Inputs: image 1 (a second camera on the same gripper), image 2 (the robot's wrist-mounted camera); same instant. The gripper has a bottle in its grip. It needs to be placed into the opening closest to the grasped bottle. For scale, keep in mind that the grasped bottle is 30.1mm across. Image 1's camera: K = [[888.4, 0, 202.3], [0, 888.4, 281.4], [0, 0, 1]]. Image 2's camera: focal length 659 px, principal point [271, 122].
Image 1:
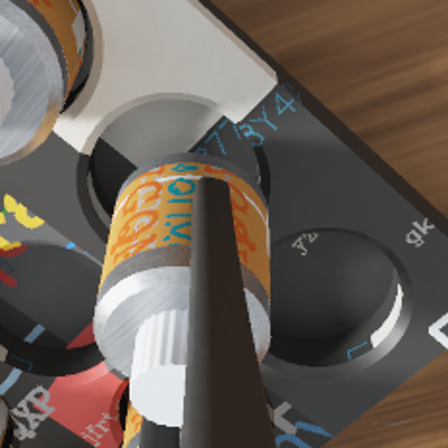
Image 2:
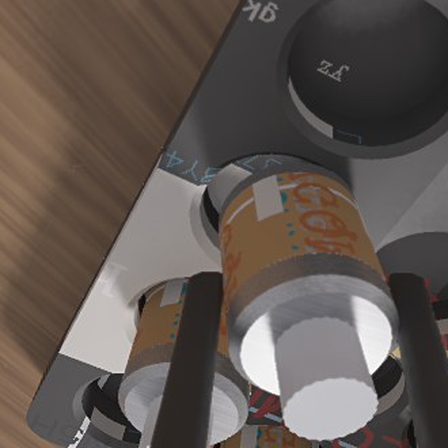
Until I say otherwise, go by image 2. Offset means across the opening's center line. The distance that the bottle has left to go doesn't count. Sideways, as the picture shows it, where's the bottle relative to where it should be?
Too far right
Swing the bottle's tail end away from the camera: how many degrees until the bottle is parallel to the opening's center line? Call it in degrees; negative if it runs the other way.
2
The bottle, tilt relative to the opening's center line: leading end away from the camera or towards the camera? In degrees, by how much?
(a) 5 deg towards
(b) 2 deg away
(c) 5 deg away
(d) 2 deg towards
b
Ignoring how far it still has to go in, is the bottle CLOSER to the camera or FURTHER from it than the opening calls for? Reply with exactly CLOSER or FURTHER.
CLOSER
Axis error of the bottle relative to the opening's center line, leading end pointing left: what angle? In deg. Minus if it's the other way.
11
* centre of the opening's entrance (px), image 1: [173, 186]
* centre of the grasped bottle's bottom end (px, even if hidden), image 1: [192, 210]
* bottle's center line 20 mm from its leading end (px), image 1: [186, 277]
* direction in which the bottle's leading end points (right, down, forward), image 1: [0.04, -0.66, 0.75]
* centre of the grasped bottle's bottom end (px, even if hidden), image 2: [287, 214]
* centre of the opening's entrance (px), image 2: [274, 222]
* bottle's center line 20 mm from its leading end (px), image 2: [301, 279]
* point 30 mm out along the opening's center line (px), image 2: [263, 327]
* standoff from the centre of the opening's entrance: 3 mm
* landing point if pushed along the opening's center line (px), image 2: [287, 206]
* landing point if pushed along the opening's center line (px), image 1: [192, 204]
